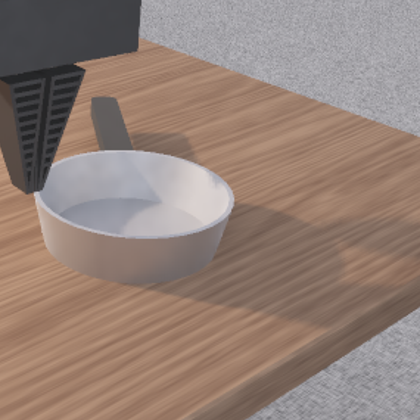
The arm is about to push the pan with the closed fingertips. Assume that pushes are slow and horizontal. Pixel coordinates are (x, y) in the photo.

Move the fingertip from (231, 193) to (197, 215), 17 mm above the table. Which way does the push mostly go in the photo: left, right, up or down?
left

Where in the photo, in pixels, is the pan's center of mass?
(129, 215)

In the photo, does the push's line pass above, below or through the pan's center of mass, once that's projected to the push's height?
Below it

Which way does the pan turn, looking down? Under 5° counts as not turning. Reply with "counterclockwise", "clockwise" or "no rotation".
clockwise
